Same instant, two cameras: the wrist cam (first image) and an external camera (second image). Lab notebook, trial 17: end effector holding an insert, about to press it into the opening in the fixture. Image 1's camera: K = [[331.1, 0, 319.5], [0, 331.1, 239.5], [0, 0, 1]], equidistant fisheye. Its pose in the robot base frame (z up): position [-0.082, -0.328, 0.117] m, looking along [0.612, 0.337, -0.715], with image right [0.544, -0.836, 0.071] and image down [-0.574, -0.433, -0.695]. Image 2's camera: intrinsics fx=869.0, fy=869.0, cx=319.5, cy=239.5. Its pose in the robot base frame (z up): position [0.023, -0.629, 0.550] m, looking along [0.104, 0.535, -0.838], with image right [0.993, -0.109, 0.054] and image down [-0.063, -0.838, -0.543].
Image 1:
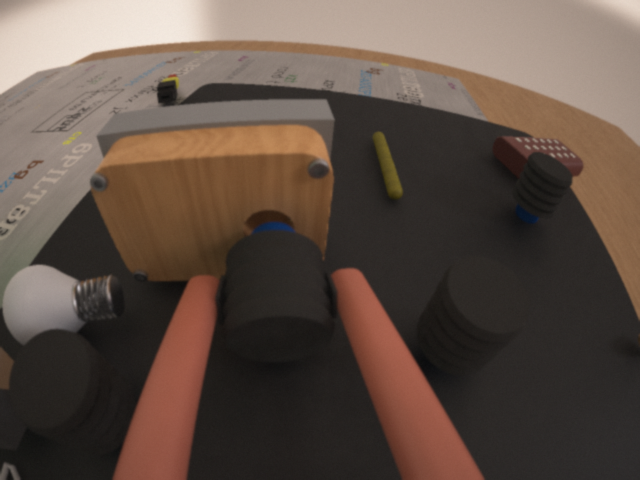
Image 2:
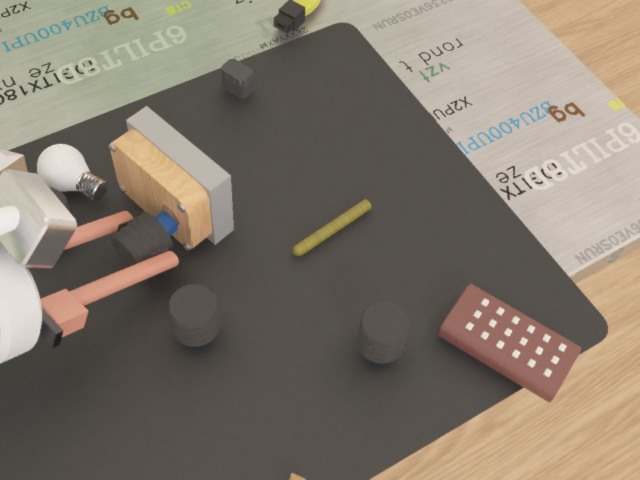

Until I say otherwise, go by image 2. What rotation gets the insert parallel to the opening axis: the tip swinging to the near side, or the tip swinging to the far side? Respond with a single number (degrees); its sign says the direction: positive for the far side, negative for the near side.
1
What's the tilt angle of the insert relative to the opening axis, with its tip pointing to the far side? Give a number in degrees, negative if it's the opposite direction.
-1
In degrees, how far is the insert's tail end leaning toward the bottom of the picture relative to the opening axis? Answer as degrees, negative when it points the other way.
0
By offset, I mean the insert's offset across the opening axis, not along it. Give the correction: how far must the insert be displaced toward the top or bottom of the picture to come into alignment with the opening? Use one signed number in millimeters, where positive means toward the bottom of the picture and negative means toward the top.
-3.0 mm
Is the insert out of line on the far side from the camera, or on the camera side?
On the far side from the camera, 1.8 mm.
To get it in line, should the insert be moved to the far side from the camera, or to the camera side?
To the camera side, 1.8 mm.
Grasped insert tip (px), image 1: [273, 238]
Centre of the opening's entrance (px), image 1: [268, 229]
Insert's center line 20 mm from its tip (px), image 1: [275, 283]
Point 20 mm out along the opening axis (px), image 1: [269, 273]
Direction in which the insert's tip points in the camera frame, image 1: [-0.13, -0.73, 0.67]
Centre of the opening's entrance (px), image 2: [170, 215]
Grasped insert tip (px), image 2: [170, 220]
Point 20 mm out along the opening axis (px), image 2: [148, 231]
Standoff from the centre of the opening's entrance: 1.7 mm
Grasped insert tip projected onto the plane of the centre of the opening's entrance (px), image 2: [172, 218]
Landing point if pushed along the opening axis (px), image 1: [273, 235]
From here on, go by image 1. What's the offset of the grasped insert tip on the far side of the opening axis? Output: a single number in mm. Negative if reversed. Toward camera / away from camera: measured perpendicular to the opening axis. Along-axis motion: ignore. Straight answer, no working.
3.0
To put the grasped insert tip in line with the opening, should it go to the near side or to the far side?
Near side
